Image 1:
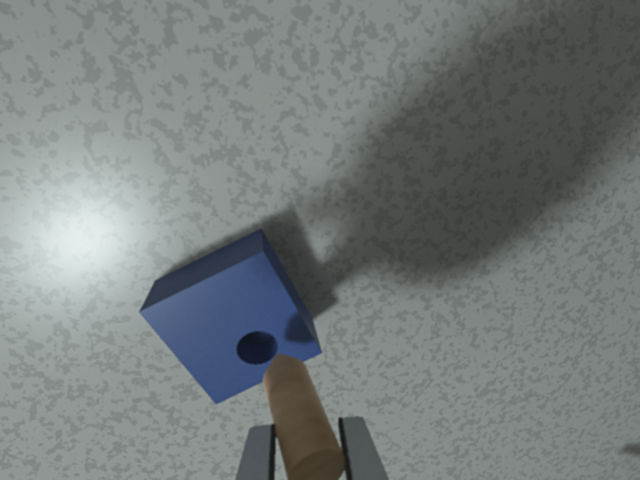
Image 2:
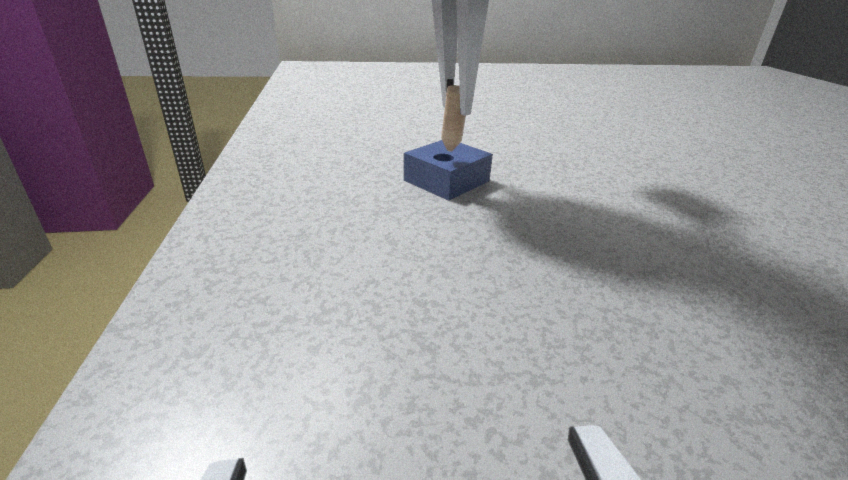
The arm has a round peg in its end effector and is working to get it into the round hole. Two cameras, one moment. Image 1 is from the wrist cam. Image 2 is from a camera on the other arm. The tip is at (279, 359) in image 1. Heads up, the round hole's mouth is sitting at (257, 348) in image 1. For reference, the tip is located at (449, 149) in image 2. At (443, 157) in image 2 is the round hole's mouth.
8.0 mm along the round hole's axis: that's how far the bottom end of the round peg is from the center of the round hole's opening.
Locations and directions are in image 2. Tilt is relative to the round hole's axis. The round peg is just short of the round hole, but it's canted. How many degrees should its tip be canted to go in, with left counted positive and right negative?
-4°
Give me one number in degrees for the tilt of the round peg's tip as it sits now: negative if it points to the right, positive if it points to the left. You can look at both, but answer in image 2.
+4°
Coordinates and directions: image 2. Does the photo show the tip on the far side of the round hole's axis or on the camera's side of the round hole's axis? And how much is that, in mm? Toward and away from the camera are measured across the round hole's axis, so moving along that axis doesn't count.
6.1 mm to the camera's side
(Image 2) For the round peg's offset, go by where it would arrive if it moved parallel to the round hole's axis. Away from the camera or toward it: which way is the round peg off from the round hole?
toward
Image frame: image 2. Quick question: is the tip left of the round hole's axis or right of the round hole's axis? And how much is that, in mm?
4.0 mm right
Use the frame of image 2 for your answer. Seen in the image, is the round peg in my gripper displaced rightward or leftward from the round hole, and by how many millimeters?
Rightward, 4.0 mm
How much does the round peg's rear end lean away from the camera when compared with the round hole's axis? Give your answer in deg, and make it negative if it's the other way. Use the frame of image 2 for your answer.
-7
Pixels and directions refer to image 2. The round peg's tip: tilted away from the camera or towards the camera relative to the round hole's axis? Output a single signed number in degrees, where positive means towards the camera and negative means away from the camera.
-7
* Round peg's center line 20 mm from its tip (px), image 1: (294, 403)
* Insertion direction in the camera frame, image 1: [-0.18, -0.38, 0.91]
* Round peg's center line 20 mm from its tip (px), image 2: (453, 122)
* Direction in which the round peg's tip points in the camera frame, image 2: [-0.10, 0.79, 0.61]
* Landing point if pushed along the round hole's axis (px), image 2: (449, 161)
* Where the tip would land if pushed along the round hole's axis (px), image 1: (278, 343)
